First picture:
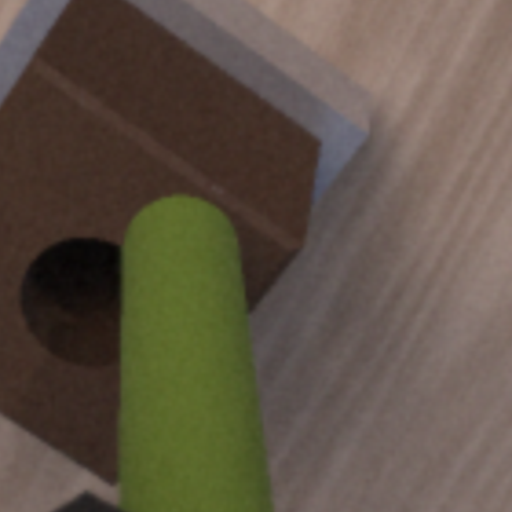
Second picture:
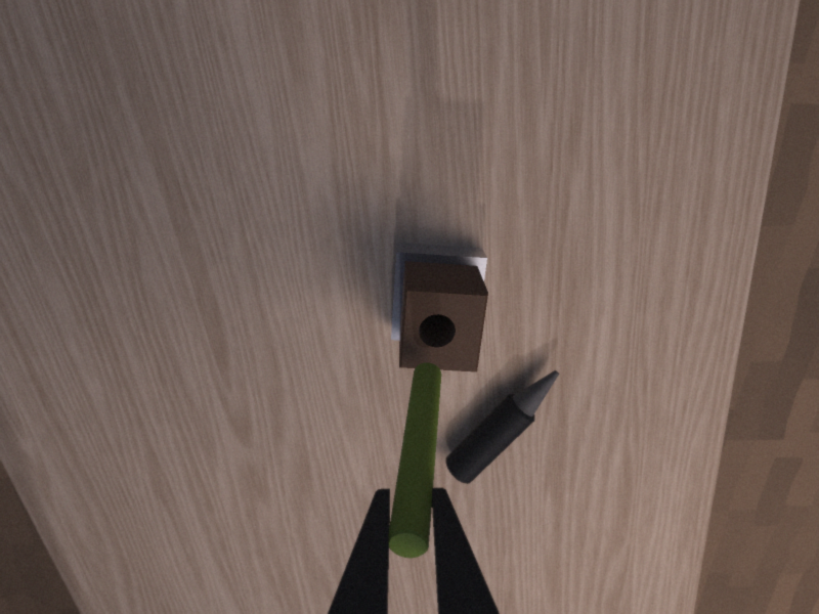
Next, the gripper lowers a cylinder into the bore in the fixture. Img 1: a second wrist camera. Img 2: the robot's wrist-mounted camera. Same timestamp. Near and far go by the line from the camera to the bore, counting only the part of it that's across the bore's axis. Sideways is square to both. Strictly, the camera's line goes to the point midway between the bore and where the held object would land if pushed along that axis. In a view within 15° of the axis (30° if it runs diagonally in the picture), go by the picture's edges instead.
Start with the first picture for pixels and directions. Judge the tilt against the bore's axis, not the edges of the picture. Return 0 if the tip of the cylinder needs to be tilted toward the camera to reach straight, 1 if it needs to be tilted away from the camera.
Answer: 0
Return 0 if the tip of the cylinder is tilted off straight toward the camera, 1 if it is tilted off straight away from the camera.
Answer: 1
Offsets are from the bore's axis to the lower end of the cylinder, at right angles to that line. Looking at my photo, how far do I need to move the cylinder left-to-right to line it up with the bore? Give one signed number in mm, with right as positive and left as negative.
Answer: -5.5 mm
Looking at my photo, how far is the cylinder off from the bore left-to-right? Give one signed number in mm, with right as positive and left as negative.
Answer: +5.5 mm
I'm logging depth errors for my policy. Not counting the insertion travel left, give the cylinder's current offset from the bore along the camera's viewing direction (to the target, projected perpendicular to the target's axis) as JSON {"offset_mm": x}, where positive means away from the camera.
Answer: {"offset_mm": -11.0}
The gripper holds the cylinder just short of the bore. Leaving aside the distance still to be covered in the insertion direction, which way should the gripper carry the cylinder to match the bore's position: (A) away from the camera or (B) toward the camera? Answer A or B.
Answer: A
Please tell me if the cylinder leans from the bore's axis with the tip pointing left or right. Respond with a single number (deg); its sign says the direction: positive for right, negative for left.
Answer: -7
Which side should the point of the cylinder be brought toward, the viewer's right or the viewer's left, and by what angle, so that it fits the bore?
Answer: The viewer's right, 7°
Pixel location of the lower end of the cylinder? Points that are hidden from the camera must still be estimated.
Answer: [180, 249]
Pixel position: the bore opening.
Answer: [90, 303]
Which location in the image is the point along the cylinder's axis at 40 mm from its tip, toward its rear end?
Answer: [194, 482]
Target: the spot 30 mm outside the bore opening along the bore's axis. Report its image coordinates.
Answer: [22, 471]
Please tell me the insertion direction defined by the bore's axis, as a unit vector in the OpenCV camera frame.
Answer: [0.08, -0.50, 0.86]
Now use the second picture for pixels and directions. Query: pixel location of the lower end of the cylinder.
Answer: [427, 373]
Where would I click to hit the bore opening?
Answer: [437, 331]
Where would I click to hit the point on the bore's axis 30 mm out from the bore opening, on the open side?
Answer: [443, 378]
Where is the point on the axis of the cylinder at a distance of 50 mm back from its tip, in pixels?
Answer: [413, 494]
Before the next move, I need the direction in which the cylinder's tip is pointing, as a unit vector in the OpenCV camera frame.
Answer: [0.09, -0.48, 0.88]
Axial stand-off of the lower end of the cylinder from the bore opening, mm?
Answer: 7.5 mm
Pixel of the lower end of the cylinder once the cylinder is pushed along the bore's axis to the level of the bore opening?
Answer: [426, 362]
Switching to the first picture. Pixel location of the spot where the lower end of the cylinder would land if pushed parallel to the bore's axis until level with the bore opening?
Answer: [191, 215]
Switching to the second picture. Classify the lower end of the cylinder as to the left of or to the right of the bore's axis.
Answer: Left
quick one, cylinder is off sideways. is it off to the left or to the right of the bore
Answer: to the left
